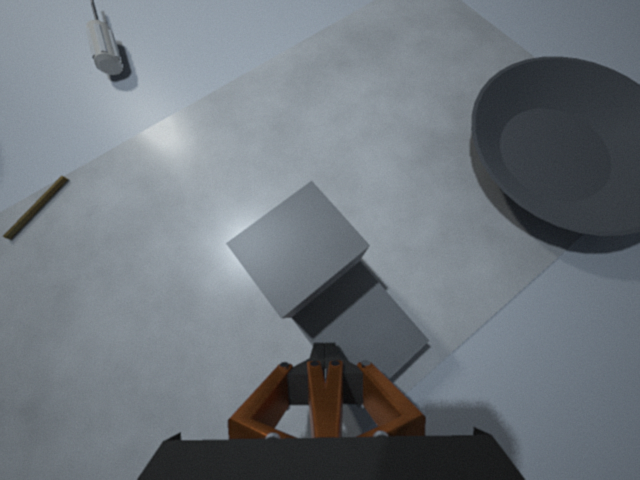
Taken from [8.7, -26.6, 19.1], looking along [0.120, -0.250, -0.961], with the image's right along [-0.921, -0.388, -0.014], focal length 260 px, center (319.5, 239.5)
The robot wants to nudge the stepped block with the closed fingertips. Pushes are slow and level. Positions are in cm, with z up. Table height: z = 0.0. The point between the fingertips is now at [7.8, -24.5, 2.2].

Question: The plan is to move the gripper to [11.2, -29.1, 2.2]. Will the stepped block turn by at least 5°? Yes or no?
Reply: Yes

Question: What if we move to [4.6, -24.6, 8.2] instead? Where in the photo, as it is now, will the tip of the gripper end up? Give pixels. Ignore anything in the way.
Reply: [407, 414]
